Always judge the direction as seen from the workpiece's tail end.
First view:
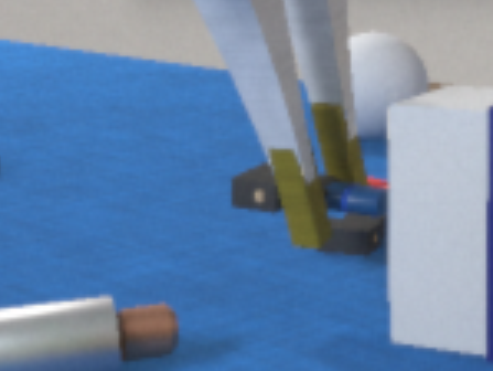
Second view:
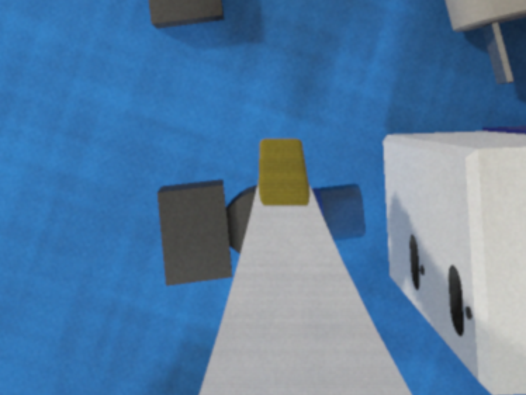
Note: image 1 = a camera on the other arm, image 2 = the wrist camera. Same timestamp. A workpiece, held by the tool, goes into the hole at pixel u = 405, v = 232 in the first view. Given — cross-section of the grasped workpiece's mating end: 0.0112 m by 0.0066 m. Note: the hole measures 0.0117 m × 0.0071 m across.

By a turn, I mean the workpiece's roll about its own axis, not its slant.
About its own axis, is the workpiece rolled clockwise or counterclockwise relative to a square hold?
counterclockwise
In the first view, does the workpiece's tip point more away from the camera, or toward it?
toward
